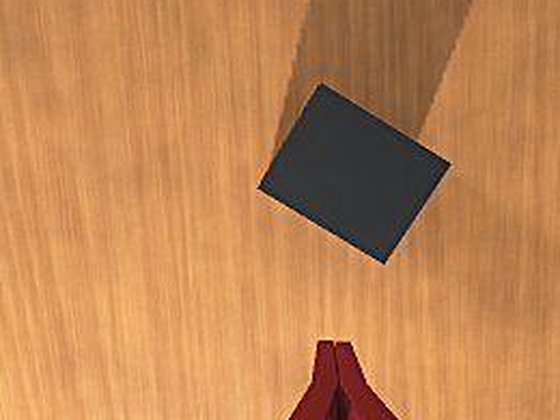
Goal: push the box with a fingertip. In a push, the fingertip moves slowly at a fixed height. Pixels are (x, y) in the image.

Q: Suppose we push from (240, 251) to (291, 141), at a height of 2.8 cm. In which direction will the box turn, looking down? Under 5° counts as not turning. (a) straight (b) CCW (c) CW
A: c
